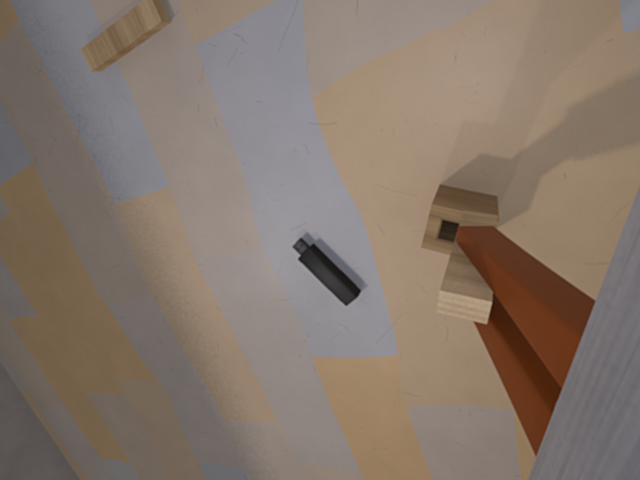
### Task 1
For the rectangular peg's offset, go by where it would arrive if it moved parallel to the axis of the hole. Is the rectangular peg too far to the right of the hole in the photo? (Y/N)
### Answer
Y
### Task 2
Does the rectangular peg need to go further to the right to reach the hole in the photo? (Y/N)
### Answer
N
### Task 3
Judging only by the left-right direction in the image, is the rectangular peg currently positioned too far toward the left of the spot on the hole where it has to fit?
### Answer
No
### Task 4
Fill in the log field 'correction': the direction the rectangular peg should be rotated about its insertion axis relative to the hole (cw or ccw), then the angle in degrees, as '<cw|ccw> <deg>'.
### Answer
cw 6
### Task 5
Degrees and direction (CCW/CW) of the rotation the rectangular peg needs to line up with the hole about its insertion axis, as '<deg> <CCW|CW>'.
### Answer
6 CW
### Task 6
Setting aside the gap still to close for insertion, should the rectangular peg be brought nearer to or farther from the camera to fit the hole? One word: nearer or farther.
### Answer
farther
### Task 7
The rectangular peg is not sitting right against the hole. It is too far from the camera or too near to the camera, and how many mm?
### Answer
Too near to the camera, by 6.4 mm.
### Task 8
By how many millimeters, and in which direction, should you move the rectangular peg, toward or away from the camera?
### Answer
6.4 mm away from the camera
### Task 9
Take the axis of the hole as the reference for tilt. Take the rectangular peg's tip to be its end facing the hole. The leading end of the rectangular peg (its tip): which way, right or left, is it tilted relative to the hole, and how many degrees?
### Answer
Right, 2°
